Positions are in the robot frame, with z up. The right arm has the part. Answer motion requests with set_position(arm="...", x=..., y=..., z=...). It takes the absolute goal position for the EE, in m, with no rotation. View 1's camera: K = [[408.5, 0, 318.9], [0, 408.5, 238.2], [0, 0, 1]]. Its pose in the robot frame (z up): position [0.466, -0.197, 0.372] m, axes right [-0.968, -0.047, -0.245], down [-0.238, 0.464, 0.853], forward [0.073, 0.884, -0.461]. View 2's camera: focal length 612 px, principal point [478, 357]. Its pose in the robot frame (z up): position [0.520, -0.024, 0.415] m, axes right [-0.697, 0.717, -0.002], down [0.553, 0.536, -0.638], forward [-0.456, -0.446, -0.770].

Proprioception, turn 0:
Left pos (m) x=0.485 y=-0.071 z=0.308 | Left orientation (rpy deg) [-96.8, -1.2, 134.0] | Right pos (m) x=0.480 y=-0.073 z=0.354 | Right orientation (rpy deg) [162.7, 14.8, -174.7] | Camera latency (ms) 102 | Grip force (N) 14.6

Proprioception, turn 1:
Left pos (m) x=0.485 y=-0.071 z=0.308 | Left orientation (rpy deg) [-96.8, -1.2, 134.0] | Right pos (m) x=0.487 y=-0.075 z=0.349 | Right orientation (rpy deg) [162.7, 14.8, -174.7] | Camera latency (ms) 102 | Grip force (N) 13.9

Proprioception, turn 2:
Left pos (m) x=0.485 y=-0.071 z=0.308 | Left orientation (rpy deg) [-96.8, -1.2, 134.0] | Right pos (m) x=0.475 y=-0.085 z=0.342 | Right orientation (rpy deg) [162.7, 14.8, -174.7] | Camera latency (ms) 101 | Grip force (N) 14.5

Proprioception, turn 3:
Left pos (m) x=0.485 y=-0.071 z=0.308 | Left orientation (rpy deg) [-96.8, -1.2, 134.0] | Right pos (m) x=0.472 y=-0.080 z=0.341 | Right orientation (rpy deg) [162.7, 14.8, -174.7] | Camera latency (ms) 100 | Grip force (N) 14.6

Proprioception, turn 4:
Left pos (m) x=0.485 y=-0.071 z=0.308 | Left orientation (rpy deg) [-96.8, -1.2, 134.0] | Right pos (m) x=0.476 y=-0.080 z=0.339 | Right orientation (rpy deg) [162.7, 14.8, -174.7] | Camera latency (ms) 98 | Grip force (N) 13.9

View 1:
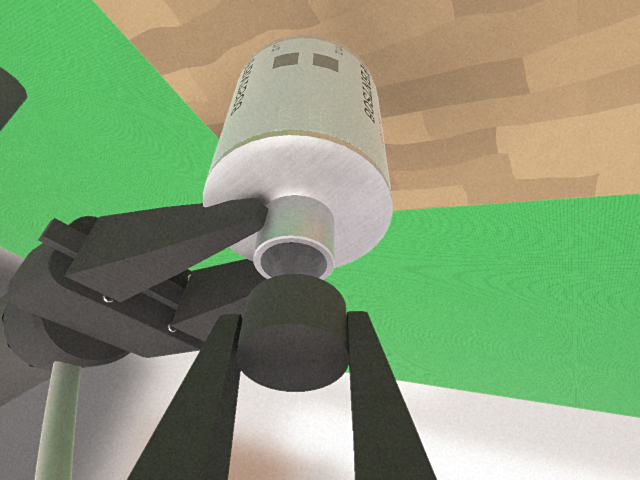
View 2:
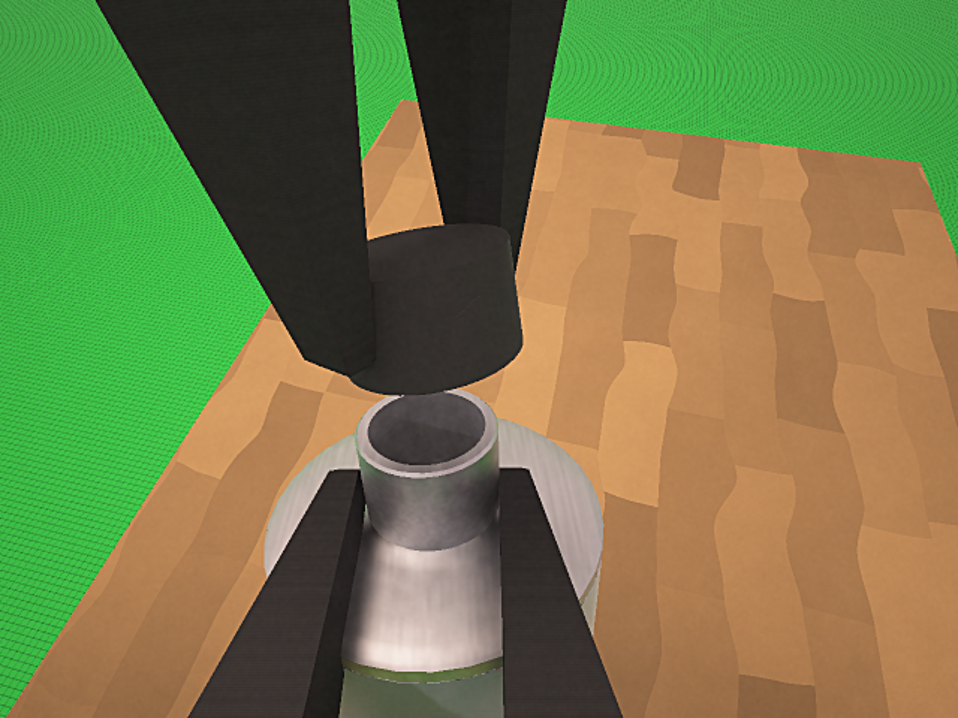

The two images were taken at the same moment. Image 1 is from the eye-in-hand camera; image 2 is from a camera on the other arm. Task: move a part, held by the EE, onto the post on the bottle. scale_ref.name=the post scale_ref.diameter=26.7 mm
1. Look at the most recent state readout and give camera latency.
98 ms
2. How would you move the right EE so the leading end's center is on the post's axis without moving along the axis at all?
set_position(arm="right", x=0.478, y=-0.082, z=0.339)
